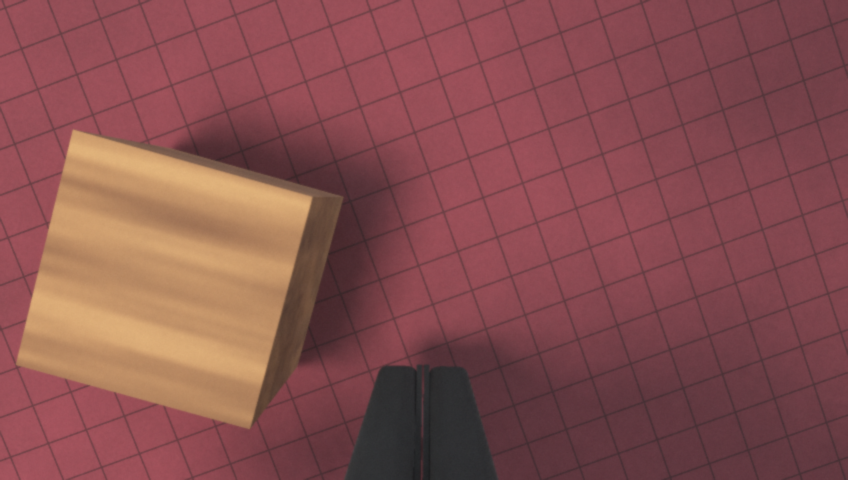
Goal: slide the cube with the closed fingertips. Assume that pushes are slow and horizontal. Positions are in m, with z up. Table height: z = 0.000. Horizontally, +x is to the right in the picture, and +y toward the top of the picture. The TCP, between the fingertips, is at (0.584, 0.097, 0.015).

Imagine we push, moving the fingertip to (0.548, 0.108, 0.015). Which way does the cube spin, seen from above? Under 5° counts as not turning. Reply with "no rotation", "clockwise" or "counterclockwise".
clockwise

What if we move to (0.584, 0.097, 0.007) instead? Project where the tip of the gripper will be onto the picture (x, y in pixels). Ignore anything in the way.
(423, 365)
